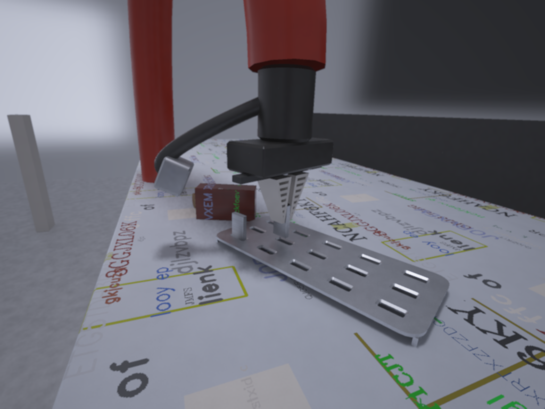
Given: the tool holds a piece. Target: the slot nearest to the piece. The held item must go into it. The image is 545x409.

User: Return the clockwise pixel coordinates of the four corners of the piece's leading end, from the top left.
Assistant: x=272, y=233, x=276, y=231, x=288, y=236, x=285, y=238

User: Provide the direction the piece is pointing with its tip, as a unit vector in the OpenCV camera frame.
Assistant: [-0.04, 0.95, 0.32]

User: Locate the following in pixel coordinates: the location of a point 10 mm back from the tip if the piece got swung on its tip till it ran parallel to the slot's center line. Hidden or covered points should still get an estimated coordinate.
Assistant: x=281, y=225

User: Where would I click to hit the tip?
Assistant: x=280, y=235

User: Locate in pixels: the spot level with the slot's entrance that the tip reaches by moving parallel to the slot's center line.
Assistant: x=280, y=241

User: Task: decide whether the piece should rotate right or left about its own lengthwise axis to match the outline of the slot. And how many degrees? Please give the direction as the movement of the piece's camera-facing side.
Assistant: Hard to tell from this view: probably between 2° left and 26° right. A closer look or another angle would help.

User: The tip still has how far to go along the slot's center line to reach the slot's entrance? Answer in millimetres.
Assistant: 6.7 mm

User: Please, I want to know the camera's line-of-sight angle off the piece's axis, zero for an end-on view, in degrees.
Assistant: 65°

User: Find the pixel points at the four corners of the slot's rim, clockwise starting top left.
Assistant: x=276, y=239, x=280, y=237, x=293, y=242, x=289, y=244

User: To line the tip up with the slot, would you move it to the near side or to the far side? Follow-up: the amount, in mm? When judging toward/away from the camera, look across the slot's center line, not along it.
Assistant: Can't tell exactly from this view: somewhere between 7.0 mm to the near side and 3.0 mm to the far side. A closer look or another angle would help.

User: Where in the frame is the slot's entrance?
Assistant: x=284, y=240
